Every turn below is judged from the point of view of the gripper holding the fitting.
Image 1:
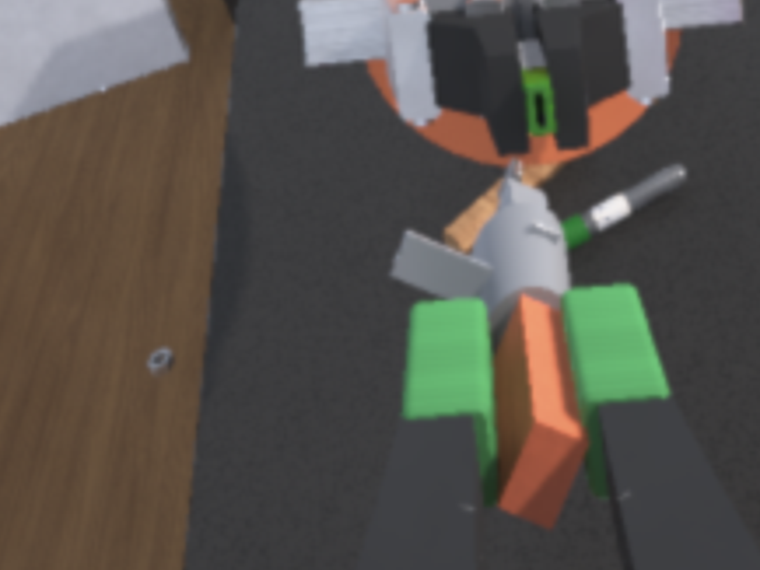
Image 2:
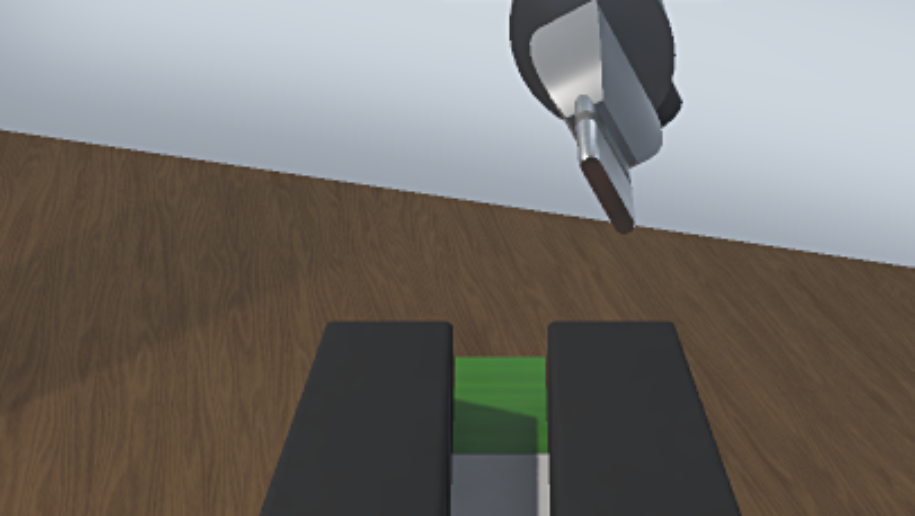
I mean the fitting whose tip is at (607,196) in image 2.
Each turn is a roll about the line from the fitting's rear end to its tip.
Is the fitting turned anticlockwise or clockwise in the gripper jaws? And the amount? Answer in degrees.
29° clockwise

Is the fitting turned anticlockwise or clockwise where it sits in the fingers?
Clockwise
